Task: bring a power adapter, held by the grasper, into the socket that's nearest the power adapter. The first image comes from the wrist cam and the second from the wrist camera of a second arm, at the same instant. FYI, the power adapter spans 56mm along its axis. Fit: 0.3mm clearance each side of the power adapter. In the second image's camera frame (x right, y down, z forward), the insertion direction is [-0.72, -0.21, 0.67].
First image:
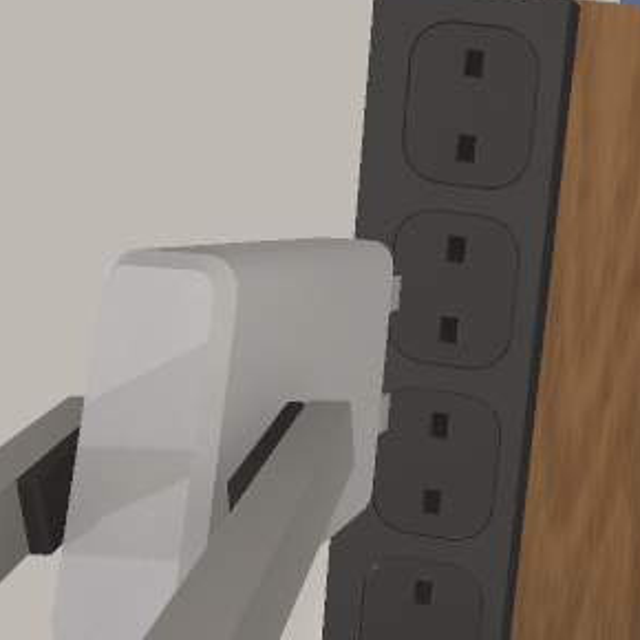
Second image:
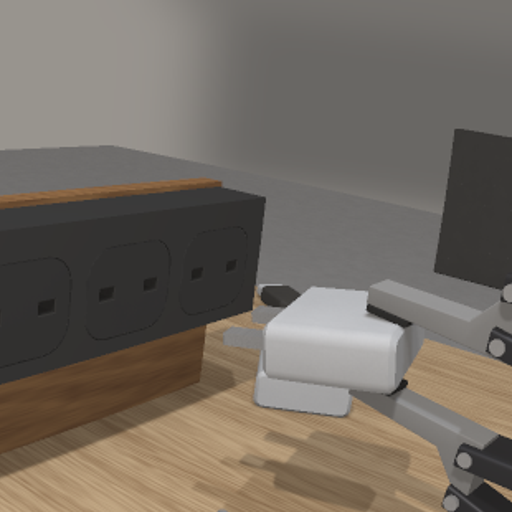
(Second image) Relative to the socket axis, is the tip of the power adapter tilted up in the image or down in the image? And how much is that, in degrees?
down, 12°

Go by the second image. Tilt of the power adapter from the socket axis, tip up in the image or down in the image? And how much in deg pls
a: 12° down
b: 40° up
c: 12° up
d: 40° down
a

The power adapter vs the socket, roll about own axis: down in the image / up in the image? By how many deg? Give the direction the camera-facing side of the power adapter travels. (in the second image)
down, 5°

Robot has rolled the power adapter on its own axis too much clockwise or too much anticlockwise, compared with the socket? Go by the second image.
anticlockwise

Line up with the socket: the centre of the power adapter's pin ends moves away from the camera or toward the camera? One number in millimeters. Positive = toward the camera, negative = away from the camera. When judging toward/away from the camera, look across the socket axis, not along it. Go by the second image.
+4.1

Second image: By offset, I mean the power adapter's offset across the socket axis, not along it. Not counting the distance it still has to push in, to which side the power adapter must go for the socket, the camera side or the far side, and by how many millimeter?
To the camera side, 4.1 mm.

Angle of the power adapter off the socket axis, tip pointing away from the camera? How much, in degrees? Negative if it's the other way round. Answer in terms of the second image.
-8

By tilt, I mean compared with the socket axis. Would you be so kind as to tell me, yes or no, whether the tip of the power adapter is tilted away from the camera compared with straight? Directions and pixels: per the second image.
No
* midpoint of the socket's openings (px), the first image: [452, 290]
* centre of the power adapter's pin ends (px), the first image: [385, 350]
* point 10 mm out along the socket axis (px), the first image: [440, 304]
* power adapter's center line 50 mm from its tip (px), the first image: [175, 438]
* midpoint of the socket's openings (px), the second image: [129, 289]
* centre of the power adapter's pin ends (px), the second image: [241, 324]
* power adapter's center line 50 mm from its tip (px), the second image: [393, 340]
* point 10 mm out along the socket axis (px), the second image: [150, 297]
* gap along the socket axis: 45.7 mm
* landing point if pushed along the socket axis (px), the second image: [138, 287]
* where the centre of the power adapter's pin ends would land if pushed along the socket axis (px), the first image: [454, 274]

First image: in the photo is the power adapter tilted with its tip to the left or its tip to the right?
right

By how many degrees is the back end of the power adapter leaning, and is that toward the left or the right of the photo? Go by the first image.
6°, toward the left.

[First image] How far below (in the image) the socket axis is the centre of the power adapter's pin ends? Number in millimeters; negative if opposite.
-4.3

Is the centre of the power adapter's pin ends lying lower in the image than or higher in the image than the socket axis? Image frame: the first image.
higher
